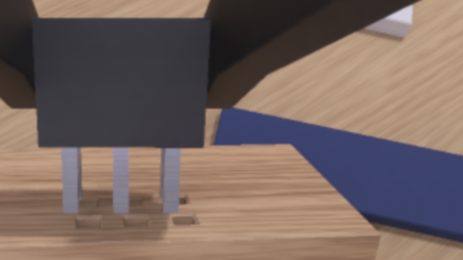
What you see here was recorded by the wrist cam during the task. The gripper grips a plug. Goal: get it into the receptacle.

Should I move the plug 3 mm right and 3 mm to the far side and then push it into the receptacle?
No. Tilt the plug's tail end 9° to the near side, pivoting on its leading end. Turn it 5° counterclockwise, as seen from its tail end. Then make that move, and guide it straight in.
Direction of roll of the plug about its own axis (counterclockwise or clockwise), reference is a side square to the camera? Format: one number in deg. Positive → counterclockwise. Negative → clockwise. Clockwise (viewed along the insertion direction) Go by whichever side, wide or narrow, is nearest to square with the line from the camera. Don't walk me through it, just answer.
0
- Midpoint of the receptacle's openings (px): [134, 210]
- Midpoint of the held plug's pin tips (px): [120, 203]
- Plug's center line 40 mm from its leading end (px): [121, 35]
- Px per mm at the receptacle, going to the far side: 1.6
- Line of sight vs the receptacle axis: 65°
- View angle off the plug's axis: 74°
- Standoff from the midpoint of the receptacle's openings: 3 mm
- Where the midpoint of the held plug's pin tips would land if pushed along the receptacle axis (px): [120, 215]
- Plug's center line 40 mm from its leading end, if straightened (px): [122, 37]
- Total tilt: 9°
